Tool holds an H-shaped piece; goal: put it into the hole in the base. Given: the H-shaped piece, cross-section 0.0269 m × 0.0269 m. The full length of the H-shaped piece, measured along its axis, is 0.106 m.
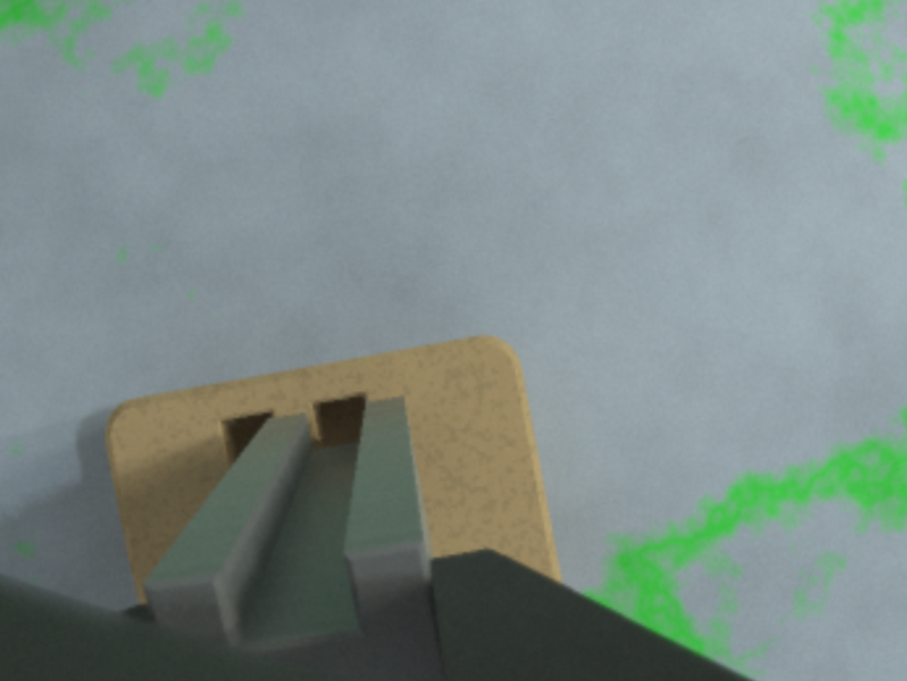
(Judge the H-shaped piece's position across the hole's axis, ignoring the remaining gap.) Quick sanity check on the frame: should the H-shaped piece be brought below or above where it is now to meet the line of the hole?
Below
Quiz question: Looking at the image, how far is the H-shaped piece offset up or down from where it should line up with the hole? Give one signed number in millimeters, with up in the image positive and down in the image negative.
+2.2 mm
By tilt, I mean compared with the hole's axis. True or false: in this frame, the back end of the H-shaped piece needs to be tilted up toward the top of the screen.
True
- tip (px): (348, 473)
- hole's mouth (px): (305, 480)
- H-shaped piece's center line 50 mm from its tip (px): (336, 541)
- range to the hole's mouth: 20.8 cm
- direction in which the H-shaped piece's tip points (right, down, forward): [-0.12, -0.04, 0.99]
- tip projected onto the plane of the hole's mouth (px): (350, 470)
